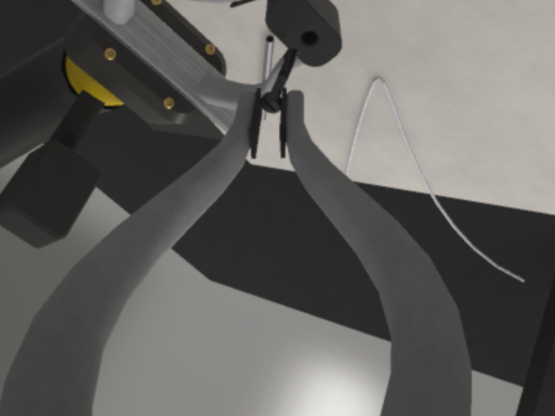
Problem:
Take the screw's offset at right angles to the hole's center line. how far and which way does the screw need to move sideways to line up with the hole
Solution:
4 mm right
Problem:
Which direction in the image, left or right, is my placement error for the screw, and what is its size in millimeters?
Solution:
Left, 4 mm
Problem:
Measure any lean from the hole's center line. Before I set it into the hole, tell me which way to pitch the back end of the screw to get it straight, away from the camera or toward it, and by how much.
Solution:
Toward the camera by 12°
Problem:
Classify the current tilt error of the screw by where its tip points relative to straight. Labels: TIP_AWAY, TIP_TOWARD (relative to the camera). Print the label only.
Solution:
TIP_TOWARD
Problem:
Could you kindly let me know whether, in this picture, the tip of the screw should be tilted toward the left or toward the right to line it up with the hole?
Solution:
The tip should be tilted toward the left.
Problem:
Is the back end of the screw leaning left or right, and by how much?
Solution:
Left, 15°
